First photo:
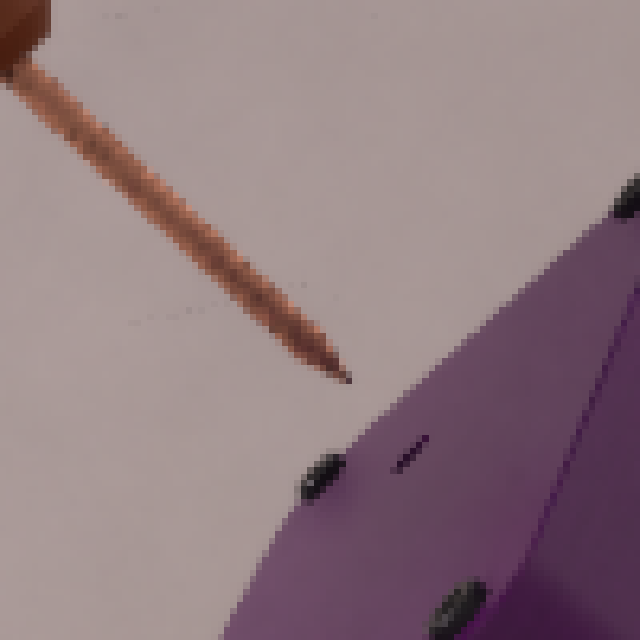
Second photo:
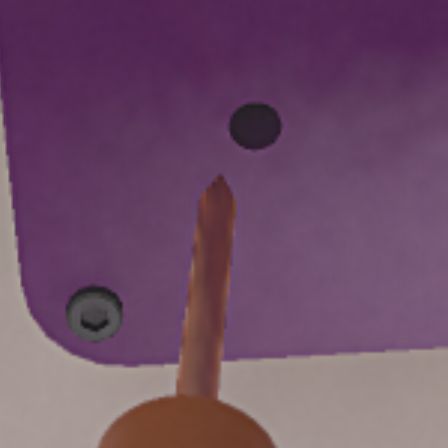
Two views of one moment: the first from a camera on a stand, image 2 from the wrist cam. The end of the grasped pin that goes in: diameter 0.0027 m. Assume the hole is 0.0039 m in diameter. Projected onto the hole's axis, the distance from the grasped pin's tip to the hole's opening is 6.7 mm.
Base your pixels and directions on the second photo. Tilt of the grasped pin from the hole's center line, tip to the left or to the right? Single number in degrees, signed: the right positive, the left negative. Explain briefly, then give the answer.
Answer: Tip at (220, 176)
30 mm back along its center line: (195, 409)
If it were straight, that would be at (232, 396)
The difference has a component of 38.0 px to the left
At about 16.21 px/mm, that's 38.0 / 16.21 = 2.3 mm
Its back end leans asin(2.3 / 30) = 4° that way, so its tip points to the right
Final answer: 4
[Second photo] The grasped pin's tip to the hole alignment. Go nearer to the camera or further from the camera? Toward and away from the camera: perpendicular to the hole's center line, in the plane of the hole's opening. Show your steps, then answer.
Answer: The second photo: tip at (220, 176), hole at (255, 126)
The first photo: tip at (350, 383), hole at (410, 454)
Let g be the gap along the axis, d the offset away from the second photo's camera, and s the offset to the right in the second photo
s ≈ -2.8 mm
In the second photo it looks 3.4 mm out along the axis: 0.43 g + 0.9 d + 0.02 s = 3.4
In the first photo it looks 7.0 mm out along the axis: 0.98 g + 0.1 d - 0.16 s = 7.0
Solving: g = 6.6 mm, d = 0.7 mm
Final answer: Nearer
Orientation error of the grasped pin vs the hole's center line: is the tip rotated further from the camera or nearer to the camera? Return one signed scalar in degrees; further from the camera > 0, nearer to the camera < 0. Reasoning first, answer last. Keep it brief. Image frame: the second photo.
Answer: If it were straight, the grasped pin would be seen about 27° from end-on
It's seen about 29° from end-on
Its back end leans 29 - 27 = 2° further from the camera, so its tip points nearer to the camera
Final answer: -2
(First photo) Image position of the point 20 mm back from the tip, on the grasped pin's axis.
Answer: (158, 203)
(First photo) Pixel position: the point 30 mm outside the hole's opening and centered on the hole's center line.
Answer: (117, 188)
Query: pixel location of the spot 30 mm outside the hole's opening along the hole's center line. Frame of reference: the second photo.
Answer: (271, 330)
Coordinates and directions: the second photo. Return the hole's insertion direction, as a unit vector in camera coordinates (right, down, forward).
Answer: [0.00, -0.49, 0.87]
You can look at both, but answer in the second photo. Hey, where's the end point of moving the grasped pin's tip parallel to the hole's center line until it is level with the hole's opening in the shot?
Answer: (218, 136)
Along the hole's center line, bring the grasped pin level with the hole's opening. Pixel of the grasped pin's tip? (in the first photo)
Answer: (414, 441)
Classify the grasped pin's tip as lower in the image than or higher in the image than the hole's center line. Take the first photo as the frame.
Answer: Higher
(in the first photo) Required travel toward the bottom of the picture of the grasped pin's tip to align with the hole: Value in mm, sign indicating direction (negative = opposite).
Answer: 0.9
